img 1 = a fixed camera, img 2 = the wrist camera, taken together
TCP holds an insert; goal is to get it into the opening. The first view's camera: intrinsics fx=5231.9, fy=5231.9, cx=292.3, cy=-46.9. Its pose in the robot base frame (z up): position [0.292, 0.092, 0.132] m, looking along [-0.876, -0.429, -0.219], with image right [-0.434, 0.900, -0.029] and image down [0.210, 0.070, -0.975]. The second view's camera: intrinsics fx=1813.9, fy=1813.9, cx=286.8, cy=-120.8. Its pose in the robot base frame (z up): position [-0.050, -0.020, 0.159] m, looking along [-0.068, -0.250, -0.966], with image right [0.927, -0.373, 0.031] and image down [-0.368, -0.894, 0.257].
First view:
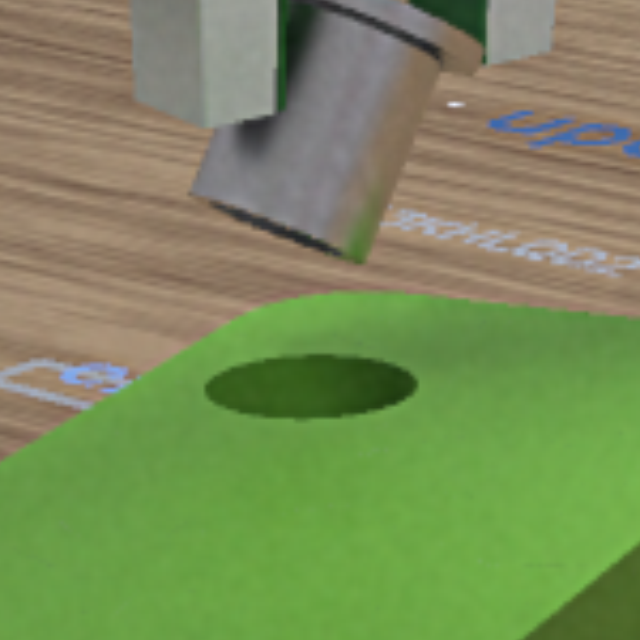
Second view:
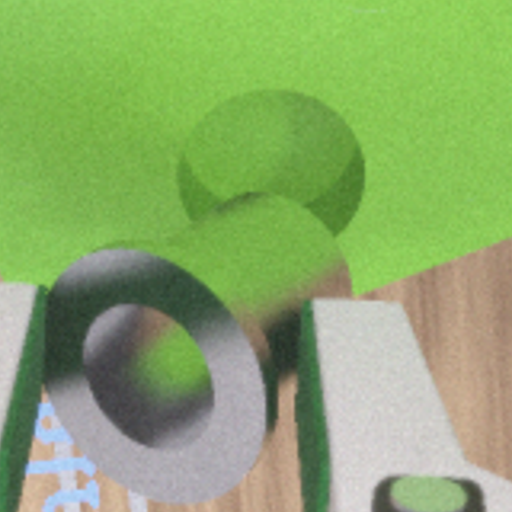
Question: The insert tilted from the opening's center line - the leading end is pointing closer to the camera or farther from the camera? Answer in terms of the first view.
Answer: closer

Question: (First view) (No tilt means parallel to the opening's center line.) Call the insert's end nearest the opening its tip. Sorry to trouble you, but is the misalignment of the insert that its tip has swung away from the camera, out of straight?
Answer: No

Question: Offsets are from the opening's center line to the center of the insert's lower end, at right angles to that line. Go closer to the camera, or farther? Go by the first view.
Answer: Closer.

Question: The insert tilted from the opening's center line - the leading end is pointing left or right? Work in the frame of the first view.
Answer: left
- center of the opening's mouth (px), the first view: (310, 386)
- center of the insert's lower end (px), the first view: (276, 229)
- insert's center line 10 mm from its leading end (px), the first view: (321, 115)
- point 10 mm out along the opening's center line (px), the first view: (307, 267)
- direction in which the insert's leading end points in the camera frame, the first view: [-0.37, 0.92, -0.13]
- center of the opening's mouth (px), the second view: (271, 176)
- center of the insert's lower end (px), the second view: (272, 277)
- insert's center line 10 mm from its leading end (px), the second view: (212, 325)
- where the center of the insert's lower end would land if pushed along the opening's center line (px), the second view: (269, 214)
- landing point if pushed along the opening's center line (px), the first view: (281, 376)
